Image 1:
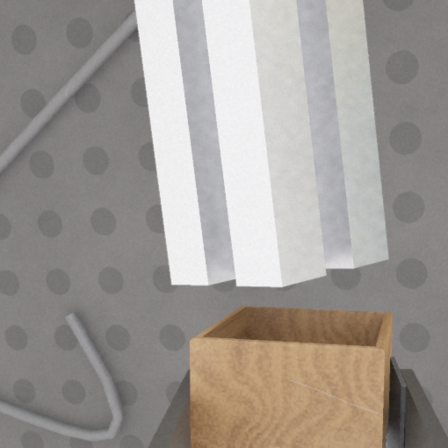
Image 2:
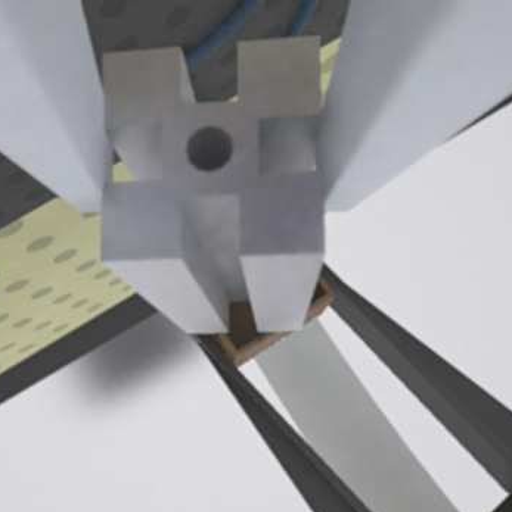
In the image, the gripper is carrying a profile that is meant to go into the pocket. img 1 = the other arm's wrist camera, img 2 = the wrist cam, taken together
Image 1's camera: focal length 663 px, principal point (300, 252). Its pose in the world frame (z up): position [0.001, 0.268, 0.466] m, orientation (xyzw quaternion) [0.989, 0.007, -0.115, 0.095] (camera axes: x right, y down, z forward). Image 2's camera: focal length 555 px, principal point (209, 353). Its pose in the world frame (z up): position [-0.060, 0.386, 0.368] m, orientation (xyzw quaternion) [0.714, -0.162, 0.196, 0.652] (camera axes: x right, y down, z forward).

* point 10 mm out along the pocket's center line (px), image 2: (254, 267)
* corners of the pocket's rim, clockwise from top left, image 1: (201, 336), (246, 306), (384, 313), (375, 346)
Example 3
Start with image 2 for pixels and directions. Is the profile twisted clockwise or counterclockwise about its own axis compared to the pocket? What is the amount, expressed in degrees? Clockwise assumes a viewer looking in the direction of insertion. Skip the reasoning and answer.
clockwise, 33°
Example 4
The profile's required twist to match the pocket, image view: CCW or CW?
CCW
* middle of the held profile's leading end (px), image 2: (242, 276)
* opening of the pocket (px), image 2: (252, 278)
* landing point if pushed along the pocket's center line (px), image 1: (280, 323)
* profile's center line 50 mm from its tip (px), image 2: (225, 212)
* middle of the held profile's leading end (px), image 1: (280, 271)
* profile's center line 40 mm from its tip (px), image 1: (256, 62)
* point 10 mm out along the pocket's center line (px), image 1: (302, 273)
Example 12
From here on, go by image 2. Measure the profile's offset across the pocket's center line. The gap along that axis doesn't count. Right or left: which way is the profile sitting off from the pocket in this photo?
left
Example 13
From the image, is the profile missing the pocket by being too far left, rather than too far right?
Yes
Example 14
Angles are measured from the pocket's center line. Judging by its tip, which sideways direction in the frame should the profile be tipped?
Left
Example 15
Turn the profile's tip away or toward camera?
toward
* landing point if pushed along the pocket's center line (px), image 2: (241, 287)
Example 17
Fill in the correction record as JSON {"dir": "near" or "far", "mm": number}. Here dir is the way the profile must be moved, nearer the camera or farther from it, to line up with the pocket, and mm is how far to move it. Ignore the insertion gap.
{"dir": "far", "mm": 3}
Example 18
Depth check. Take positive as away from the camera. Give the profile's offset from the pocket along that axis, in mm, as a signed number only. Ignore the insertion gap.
-3
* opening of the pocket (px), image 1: (302, 324)
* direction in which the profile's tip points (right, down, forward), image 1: [0.11, 0.99, 0.09]
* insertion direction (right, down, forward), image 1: [-0.01, 1.00, 0.10]
